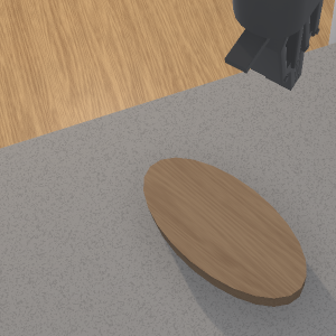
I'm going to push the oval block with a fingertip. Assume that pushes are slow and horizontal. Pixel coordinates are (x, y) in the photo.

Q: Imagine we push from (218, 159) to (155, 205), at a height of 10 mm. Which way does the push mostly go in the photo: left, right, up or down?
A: left

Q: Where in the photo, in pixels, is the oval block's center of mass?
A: (223, 230)

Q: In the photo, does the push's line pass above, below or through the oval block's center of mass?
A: Above it

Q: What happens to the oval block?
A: It slides, and turns counterclockwise by about 35° (seen from above).
